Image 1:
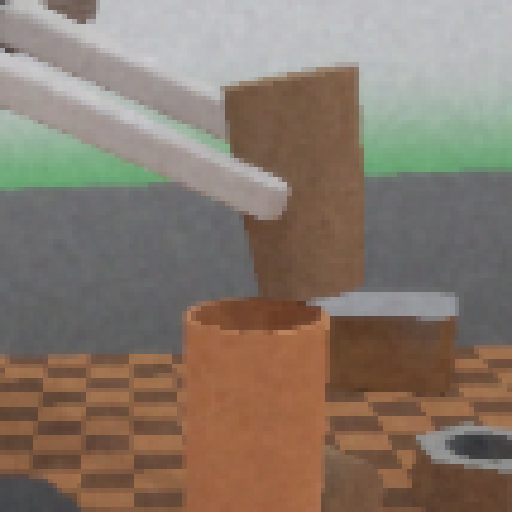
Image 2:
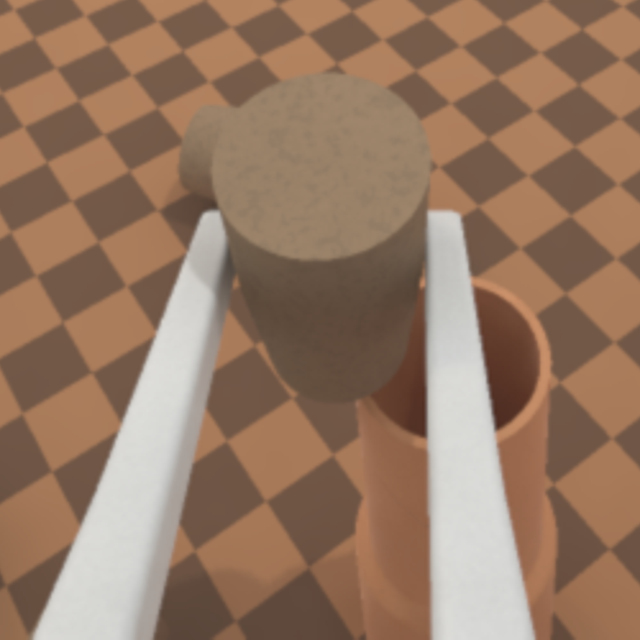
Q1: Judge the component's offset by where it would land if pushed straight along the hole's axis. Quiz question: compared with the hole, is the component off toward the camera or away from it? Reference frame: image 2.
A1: Away from it
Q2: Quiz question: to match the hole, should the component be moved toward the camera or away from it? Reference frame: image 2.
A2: Toward it
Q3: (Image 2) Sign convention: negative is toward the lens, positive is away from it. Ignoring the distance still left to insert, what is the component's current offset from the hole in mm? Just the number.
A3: 4
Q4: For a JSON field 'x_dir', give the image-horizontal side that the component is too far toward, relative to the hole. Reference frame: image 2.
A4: left
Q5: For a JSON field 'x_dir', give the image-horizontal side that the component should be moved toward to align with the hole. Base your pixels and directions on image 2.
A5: right
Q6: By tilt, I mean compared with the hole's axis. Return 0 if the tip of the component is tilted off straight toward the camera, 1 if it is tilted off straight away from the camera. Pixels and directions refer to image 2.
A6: 1
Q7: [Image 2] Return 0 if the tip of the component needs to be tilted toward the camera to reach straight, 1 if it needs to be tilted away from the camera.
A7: 0
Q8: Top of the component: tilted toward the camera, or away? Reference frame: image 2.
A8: Toward
